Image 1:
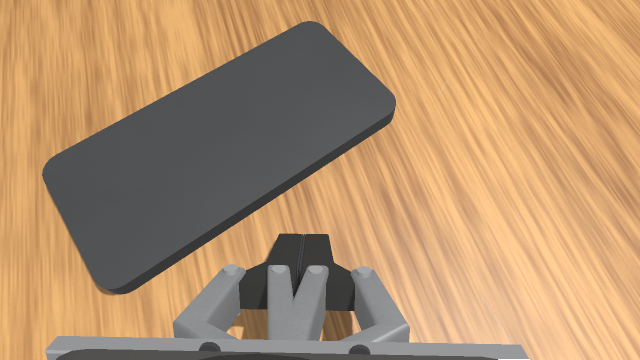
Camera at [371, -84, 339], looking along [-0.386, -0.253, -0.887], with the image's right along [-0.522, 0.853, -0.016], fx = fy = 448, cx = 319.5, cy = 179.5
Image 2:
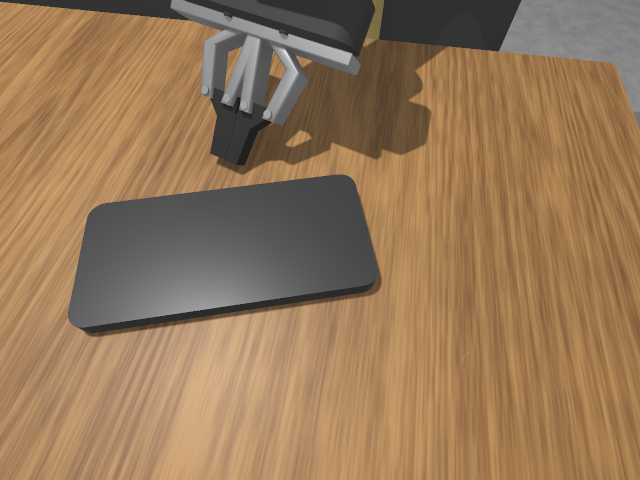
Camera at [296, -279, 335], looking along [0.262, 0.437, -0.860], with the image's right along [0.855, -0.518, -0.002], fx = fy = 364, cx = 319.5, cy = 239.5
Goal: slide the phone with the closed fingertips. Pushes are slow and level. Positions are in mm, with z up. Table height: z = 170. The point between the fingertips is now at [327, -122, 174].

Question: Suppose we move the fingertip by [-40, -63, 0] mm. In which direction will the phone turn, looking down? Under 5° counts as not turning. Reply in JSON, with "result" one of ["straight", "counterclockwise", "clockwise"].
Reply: {"result": "counterclockwise"}

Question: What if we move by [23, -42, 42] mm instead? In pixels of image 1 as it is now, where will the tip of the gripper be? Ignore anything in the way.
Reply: [142, 194]
